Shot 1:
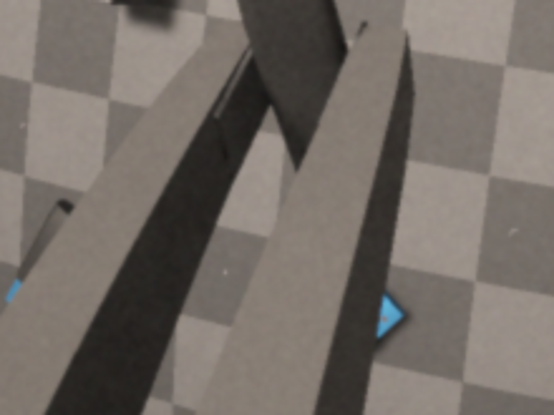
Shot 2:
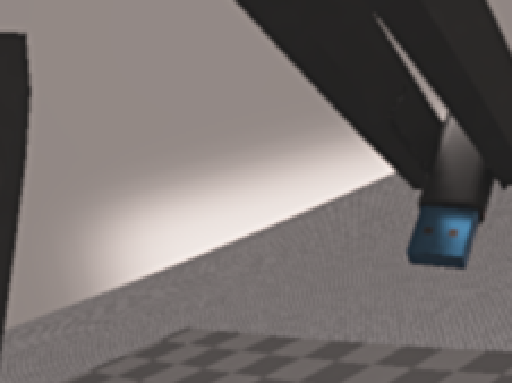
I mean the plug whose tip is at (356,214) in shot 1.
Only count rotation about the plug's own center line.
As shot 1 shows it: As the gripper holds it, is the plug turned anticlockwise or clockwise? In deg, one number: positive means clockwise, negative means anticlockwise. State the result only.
-18
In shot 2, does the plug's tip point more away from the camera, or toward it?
toward
